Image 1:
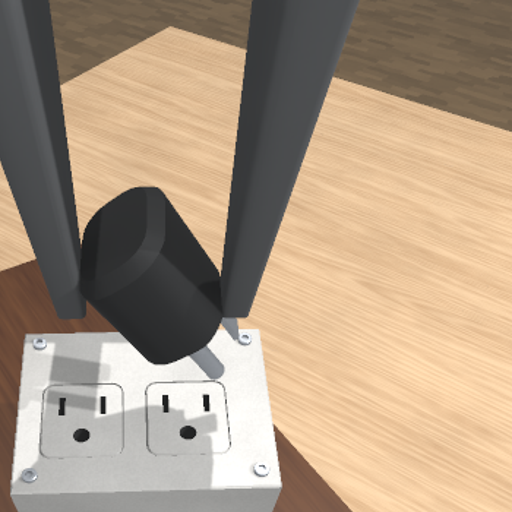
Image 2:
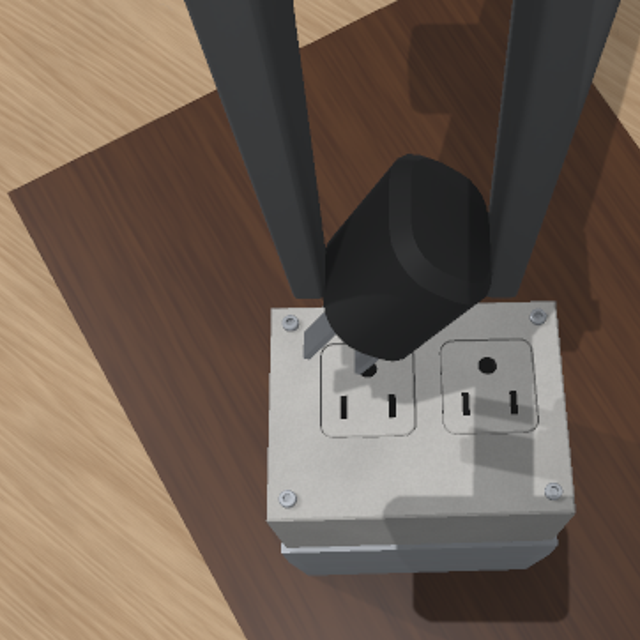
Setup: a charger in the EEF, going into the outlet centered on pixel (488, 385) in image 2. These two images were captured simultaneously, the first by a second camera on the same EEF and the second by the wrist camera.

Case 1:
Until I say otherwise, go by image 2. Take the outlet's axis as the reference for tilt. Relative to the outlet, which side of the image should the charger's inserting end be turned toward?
Right
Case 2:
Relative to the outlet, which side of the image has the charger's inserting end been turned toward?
Left
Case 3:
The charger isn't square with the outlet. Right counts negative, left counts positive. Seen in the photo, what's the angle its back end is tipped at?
-34°
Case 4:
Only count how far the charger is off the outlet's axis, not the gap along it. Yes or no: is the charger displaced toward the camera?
Yes
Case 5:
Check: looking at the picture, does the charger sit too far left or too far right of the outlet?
Too far left
